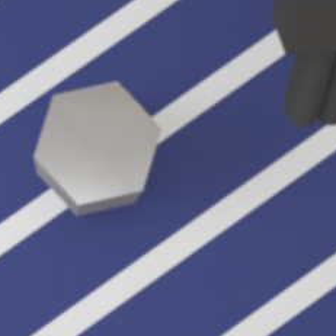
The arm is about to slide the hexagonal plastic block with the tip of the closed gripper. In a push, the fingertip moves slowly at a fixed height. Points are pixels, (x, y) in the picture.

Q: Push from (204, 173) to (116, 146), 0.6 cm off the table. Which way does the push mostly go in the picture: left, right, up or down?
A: left

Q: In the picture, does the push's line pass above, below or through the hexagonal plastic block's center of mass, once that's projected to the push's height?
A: Above it

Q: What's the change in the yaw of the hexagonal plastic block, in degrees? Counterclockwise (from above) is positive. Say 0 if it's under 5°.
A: 46
